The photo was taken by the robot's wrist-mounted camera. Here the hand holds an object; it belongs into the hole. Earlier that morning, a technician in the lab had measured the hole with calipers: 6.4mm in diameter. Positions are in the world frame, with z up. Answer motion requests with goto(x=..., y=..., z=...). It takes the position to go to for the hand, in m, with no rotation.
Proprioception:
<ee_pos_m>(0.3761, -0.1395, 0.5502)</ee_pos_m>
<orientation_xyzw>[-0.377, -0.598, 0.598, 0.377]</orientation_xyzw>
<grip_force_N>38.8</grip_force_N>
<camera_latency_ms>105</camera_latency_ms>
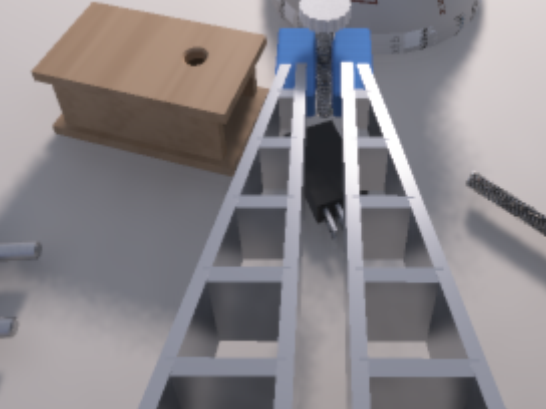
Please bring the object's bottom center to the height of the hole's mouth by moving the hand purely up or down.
goto(x=0.3761, y=-0.1395, z=0.5501)

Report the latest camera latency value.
105 ms
